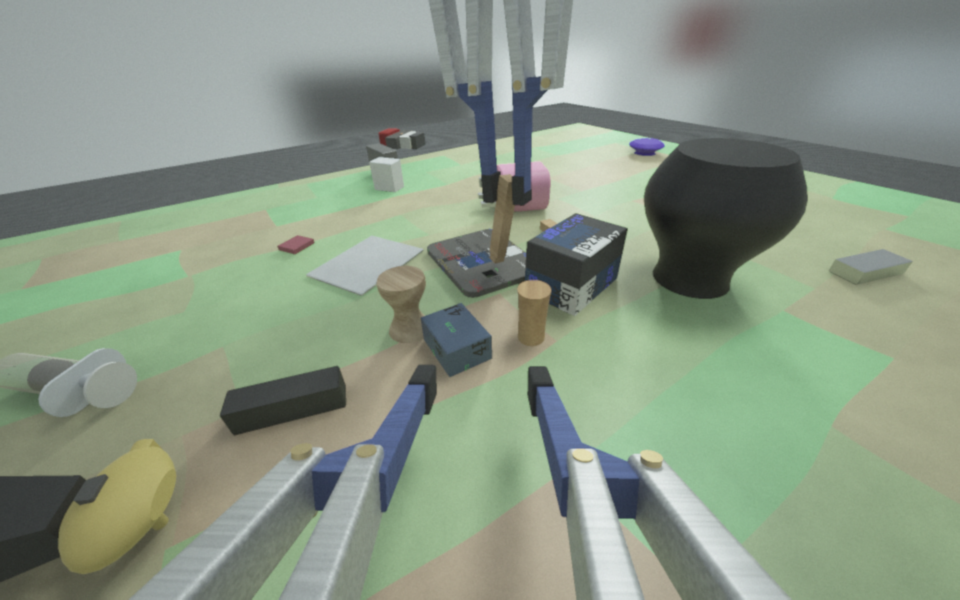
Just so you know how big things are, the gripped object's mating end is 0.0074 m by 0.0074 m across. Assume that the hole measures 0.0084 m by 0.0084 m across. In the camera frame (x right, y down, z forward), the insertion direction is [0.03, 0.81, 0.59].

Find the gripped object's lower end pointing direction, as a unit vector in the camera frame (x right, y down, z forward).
[-0.10, 0.75, 0.65]

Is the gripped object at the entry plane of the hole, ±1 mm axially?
no

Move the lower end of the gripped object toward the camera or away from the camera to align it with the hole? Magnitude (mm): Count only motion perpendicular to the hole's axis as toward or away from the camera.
7 mm toward

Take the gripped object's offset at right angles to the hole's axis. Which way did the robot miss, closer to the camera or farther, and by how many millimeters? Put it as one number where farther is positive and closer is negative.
+7 mm

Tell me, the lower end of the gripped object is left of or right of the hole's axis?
right

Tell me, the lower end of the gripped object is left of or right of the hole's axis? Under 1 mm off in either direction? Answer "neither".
right

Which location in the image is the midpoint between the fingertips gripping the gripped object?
(507, 201)

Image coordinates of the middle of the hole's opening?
(489, 273)

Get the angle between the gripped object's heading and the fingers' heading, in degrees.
15

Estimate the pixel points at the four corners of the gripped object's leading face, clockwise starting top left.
(489, 258), (498, 256), (504, 261), (494, 264)

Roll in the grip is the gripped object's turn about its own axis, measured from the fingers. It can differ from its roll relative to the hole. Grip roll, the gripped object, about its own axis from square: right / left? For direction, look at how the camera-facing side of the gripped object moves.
left

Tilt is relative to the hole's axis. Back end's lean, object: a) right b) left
a

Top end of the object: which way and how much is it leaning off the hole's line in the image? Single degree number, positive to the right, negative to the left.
7°

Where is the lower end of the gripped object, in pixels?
(496, 260)

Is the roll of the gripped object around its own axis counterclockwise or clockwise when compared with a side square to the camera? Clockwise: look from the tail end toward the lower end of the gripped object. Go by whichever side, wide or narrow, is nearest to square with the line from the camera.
counterclockwise

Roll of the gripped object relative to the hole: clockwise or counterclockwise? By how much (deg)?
Hard to tell from this view: somewhere between 9° clockwise and 33° counterclockwise. A closer look or another angle would help.

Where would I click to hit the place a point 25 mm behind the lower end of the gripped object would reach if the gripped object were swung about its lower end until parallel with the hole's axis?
(496, 226)

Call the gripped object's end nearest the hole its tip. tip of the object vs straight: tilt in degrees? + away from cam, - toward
+4°

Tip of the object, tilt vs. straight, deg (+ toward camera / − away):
-4°

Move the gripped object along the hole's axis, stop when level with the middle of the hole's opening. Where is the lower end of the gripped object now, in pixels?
(496, 268)

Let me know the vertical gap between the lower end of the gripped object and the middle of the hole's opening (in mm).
7
